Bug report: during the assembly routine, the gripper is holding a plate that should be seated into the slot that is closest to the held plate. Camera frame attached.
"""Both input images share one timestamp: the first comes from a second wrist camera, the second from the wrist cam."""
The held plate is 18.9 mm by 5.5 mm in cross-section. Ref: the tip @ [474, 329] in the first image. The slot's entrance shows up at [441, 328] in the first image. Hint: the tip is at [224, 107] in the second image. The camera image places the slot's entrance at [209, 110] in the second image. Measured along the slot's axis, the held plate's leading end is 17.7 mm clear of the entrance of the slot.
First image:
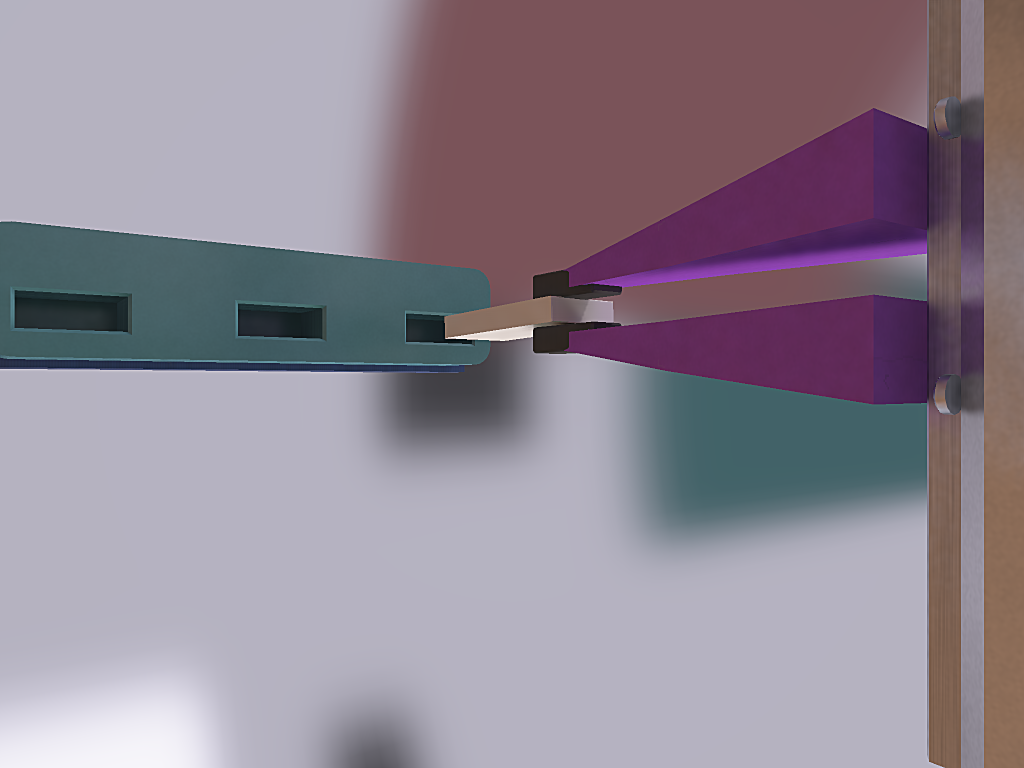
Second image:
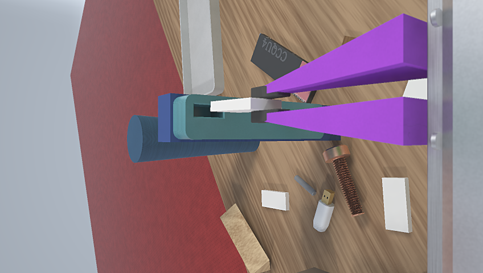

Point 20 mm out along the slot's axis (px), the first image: [479, 324]
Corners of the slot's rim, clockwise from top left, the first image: [407, 313], [473, 316], [473, 343], [407, 341]
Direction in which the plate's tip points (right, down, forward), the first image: [-0.62, 0.04, 0.78]
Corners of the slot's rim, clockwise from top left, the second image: [194, 103], [223, 105], [223, 117], [194, 116]
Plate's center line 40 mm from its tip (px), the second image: [265, 104]
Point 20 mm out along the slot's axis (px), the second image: [226, 108]
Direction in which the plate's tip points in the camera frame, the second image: [-0.53, -0.04, 0.85]
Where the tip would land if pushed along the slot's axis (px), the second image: [209, 109]
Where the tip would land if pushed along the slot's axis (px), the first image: [440, 332]
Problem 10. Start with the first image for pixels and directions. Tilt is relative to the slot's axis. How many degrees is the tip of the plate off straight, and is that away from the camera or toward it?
4°, toward the camera
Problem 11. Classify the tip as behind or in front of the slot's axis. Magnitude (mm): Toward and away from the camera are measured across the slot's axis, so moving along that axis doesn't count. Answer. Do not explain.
0 mm
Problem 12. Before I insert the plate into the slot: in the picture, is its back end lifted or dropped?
Lifted
